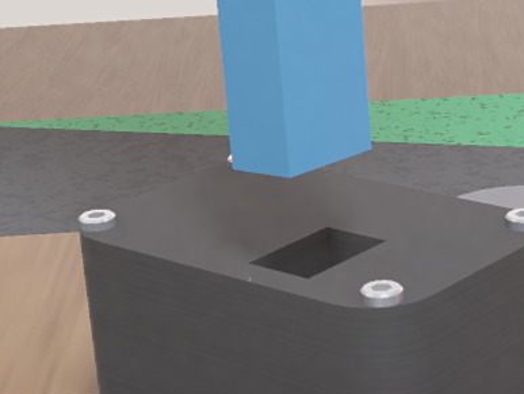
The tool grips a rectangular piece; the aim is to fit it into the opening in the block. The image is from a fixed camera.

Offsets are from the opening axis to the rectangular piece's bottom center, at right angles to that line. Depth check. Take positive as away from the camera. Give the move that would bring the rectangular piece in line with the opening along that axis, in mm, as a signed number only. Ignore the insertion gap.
+7.3

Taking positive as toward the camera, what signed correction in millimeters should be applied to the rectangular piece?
-7.3 mm

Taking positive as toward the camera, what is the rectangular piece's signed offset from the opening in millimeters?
+7.3 mm

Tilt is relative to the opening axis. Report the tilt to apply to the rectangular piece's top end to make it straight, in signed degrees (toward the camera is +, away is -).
+4°

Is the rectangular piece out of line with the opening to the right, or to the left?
left

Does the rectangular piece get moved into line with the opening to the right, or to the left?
right

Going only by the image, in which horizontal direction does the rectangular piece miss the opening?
Leftward
